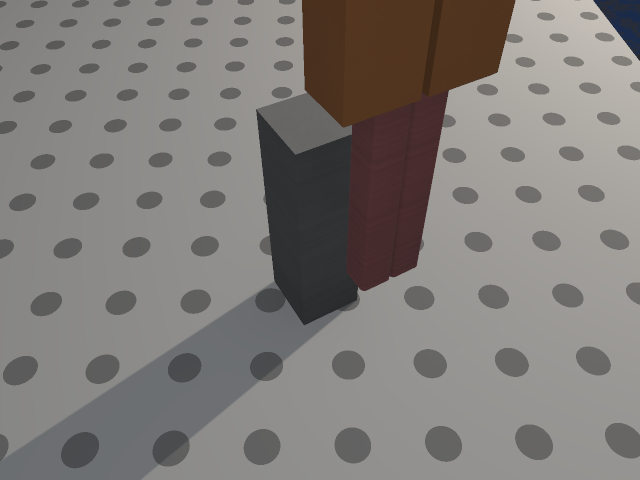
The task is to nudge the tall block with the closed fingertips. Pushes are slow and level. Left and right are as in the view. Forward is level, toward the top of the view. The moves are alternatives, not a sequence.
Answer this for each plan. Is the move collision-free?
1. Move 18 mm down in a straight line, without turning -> Yes.
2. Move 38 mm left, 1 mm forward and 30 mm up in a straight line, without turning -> Yes.
